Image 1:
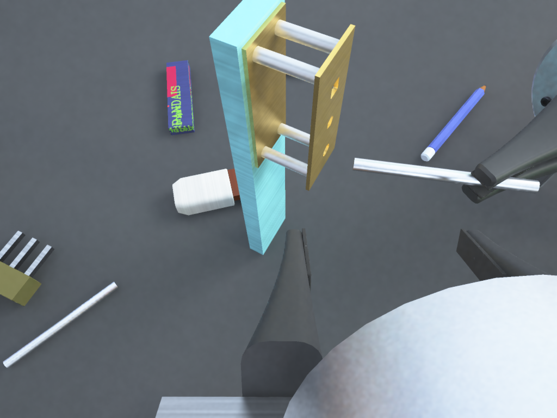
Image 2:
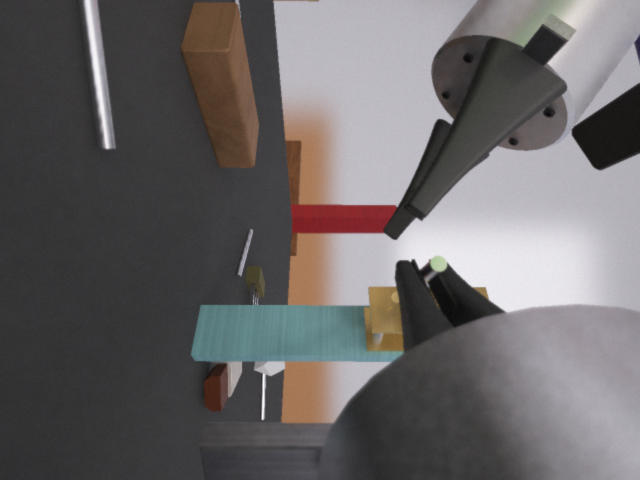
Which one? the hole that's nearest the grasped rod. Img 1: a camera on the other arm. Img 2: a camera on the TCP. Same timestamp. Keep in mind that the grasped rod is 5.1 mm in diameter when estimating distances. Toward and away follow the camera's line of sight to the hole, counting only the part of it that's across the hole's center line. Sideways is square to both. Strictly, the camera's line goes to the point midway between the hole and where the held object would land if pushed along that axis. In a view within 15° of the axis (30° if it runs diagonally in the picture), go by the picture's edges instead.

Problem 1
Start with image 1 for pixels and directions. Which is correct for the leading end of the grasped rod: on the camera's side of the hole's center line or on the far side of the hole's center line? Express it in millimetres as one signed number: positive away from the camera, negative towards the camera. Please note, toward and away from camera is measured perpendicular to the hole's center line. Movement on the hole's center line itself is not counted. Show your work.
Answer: Image 1: tip at (353,163), hole at (326,149)
Image 2: tip at (396,297), hole at (392,311)
Let g be the gap along the axis, d the offset away from image 1's camera, and s the offset downward in image 1
s ≈ 1.0 mm
In image 1 it looks 12.3 mm out along the axis: 0.98 g + 0.2 d = 12.3
In image 2 it looks 7.0 mm out along the axis: 0.47 g - 0.76 d + 0.46 s = 7.0
Solving: g = 12.7 mm, d = -0.7 mm
So: -0.7
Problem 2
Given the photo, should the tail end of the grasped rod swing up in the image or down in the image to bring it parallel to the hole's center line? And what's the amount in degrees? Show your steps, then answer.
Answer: Tip at (353,163)
50 mm back along its center line: (481,180)
If it were straight, that would be at (477,215)
The difference has a component of 35.6 px up in the image
At about 2.69 px/mm, that's 35.6 / 2.69 = 13.2 mm
Its tail end leans asin(13.2 / 50) = 15° that way, so its tip points down in the image
So: 15° down
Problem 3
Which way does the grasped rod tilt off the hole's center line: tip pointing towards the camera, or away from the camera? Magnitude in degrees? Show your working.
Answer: If it were straight, the grasped rod would be seen about 83° from end-on
It's seen about 94° from end-on
Its tail end leans 94 - 83 = 11° away from the camera, so its tip points towards the camera
So: 11° towards
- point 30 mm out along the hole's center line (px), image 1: (395,178)
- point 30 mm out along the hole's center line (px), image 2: (403,281)
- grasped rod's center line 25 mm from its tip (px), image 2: (407,288)
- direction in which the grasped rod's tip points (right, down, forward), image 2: [0.00, 0.29, 0.96]
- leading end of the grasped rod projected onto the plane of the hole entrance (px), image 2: (392,309)
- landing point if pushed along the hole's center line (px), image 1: (324,152)
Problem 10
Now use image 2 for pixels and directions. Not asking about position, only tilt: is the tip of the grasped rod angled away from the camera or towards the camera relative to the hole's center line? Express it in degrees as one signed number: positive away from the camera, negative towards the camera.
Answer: 18
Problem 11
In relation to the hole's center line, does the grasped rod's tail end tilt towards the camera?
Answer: yes
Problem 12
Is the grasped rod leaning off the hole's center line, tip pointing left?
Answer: yes
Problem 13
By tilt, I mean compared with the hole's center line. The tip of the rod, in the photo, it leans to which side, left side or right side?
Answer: left
